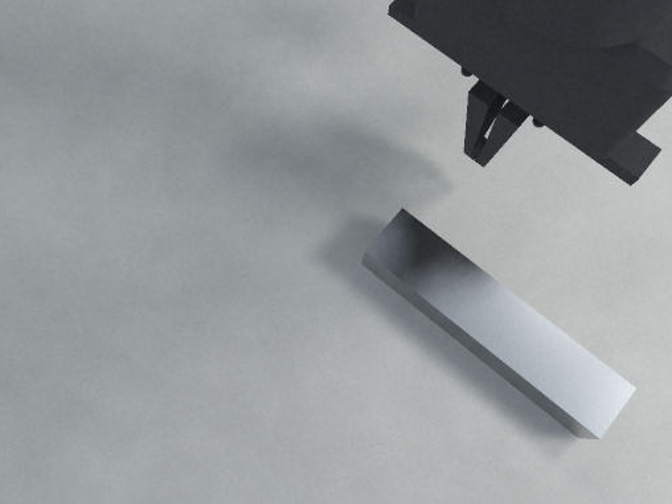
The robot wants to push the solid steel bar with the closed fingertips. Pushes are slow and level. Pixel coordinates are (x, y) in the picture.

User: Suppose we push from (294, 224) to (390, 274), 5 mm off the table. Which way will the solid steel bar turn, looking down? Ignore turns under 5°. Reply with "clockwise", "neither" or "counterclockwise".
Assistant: neither
